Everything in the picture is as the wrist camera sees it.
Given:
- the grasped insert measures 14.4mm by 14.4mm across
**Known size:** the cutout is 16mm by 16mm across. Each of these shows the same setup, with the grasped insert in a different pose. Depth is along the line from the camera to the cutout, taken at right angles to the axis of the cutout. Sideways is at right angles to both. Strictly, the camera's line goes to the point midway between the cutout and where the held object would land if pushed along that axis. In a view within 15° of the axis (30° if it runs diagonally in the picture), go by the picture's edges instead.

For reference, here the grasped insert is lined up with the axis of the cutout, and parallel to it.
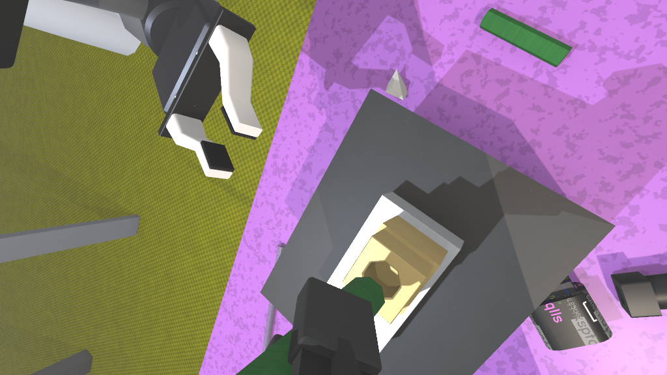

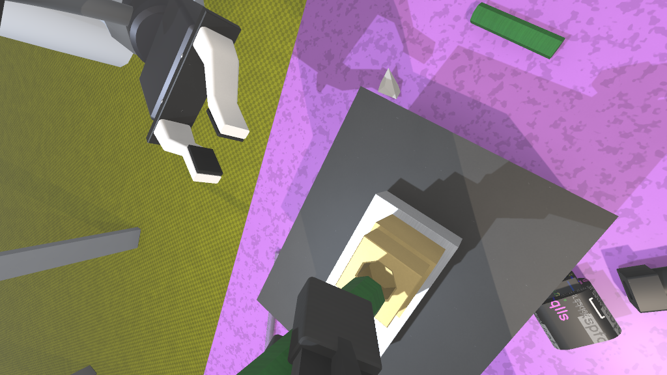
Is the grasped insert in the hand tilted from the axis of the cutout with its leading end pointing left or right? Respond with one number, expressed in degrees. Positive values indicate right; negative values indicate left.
0

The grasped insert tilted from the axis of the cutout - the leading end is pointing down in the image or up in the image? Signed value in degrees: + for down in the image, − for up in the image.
0

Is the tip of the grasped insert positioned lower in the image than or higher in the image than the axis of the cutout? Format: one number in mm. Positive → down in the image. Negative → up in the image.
1.7

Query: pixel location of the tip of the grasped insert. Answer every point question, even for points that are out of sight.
(366,294)

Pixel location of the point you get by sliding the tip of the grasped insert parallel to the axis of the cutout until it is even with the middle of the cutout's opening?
(375,285)

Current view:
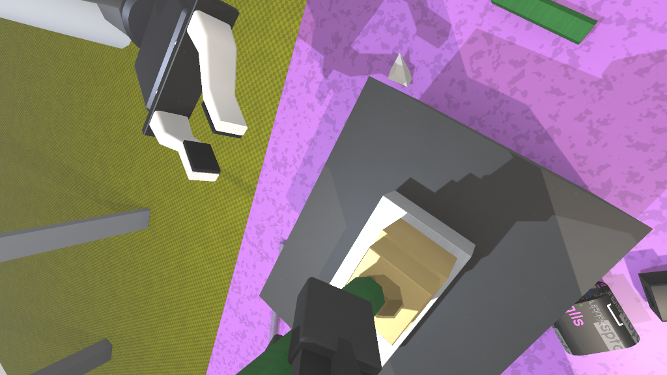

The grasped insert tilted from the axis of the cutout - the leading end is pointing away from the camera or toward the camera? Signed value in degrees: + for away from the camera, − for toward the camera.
3

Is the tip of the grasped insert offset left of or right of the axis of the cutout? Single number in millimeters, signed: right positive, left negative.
-4.3

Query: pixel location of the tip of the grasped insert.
(366,295)

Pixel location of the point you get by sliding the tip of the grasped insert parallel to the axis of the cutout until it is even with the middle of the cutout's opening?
(368,292)

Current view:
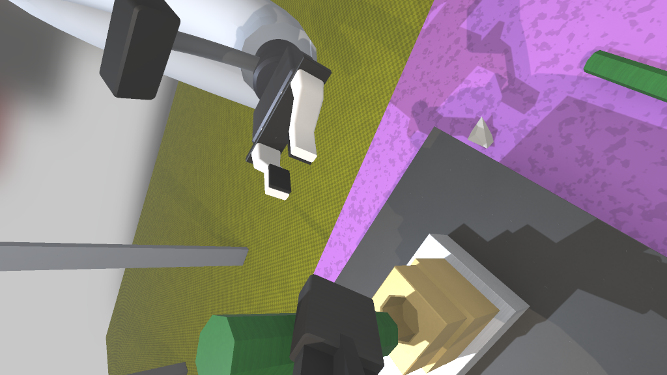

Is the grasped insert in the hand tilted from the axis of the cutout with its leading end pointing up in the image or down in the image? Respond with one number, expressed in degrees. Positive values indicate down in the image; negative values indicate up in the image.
4

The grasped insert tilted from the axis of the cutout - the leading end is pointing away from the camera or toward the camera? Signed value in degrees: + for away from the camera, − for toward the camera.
7

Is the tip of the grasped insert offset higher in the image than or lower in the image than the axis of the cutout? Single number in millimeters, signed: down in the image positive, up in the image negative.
3.1

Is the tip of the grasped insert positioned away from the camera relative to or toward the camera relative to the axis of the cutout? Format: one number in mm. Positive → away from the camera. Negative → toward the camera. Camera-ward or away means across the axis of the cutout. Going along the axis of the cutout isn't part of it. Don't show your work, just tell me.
3.2

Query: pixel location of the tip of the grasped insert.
(380,332)

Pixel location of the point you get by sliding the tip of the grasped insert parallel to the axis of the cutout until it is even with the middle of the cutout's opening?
(394,328)

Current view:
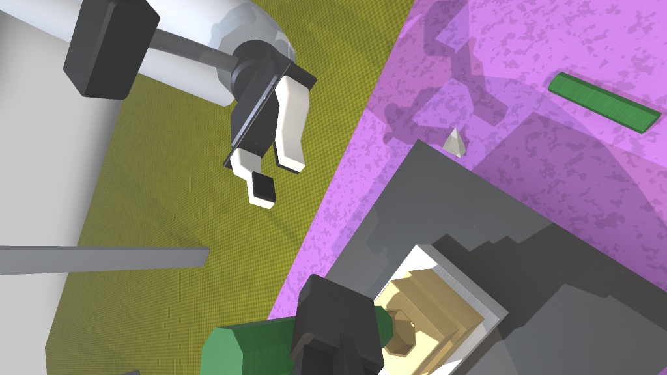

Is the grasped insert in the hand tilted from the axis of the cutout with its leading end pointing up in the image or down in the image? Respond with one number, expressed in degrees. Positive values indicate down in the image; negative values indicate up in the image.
2

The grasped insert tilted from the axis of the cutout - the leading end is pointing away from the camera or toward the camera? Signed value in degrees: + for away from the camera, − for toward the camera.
4

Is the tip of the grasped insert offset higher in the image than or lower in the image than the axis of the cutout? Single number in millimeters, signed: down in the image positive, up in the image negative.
-4.5

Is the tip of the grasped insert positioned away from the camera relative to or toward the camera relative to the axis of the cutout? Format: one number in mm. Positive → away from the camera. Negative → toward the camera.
0.4

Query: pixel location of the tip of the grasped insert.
(375,325)

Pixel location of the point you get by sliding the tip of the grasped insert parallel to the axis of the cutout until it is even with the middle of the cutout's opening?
(389,321)

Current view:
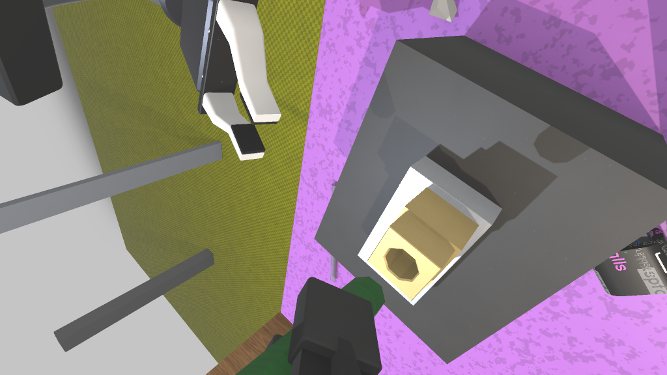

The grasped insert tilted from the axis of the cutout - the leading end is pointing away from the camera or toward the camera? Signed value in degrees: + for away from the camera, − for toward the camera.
22

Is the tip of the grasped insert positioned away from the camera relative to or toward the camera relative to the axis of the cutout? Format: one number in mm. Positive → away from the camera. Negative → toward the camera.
-4.9

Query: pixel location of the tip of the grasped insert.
(366,295)

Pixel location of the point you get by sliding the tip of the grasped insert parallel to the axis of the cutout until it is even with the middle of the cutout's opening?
(402,256)

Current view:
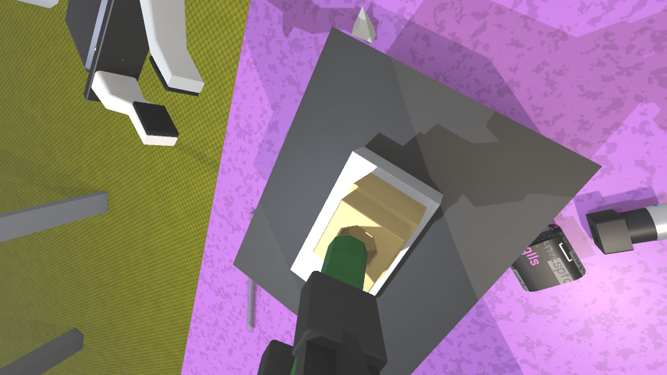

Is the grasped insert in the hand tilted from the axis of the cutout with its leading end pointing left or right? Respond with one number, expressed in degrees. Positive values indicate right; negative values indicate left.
-20

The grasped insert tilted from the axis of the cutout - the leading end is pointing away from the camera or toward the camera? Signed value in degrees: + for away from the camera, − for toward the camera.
-9

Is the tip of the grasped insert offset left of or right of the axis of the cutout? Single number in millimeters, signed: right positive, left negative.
-1.4

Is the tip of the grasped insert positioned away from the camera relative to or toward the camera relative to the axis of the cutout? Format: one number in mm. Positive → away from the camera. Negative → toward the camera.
1.2

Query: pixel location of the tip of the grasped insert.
(347,250)

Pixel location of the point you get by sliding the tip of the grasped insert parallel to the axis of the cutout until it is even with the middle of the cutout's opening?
(350,246)

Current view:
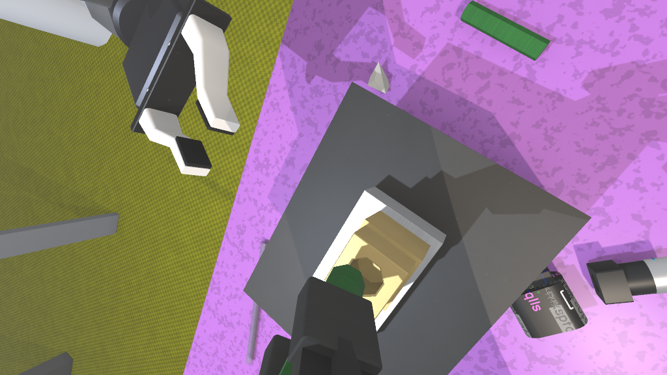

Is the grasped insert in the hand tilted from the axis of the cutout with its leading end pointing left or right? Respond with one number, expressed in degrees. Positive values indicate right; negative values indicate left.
-12

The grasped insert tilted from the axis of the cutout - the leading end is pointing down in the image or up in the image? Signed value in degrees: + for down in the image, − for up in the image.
-6

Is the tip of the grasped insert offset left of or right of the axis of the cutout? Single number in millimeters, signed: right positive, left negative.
-3.1

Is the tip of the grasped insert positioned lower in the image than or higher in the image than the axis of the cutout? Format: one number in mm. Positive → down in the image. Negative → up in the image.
-2.2

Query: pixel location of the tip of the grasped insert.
(345,281)

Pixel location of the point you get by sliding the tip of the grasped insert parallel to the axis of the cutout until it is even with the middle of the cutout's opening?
(356,271)
